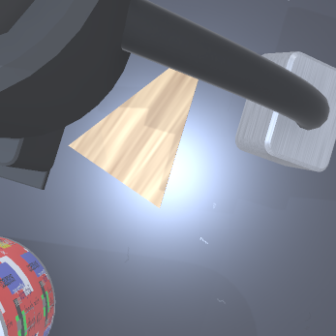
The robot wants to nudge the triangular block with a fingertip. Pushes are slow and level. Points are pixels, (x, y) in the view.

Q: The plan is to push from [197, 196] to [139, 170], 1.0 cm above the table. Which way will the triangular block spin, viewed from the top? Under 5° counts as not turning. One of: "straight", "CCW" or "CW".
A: CW

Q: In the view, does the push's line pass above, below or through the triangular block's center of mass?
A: Below it

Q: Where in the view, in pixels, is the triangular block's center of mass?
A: [147, 133]

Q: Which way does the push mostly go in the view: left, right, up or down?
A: left
